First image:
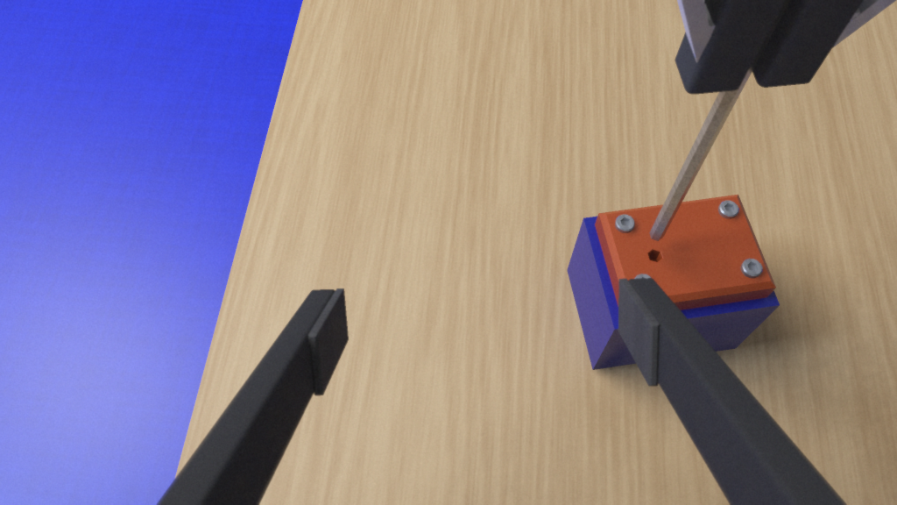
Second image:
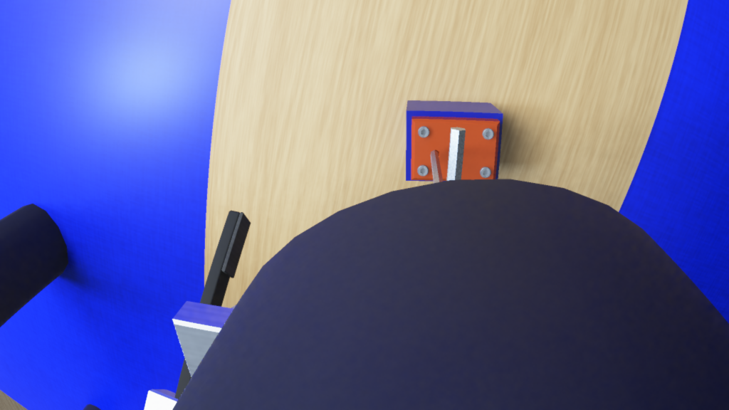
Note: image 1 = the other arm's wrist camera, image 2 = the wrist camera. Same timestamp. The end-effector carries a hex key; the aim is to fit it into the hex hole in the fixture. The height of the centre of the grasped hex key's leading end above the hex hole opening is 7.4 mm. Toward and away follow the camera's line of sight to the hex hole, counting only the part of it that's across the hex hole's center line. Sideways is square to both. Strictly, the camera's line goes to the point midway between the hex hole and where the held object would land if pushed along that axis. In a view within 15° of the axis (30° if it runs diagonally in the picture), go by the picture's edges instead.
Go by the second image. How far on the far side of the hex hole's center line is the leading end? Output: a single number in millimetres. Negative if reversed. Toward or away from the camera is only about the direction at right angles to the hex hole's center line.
-2.3
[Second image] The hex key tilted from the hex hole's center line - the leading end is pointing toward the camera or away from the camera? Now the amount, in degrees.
0 deg
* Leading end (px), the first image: [656, 235]
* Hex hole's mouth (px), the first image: [655, 255]
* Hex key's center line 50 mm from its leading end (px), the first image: [720, 110]
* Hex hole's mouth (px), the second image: [435, 154]
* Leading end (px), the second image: [434, 153]
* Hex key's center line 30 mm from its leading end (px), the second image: [437, 175]
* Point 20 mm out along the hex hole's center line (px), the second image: [437, 167]
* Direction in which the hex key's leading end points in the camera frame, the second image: [0.12, -0.39, 0.91]
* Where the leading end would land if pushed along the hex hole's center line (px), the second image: [433, 149]
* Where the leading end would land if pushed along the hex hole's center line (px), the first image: [649, 249]
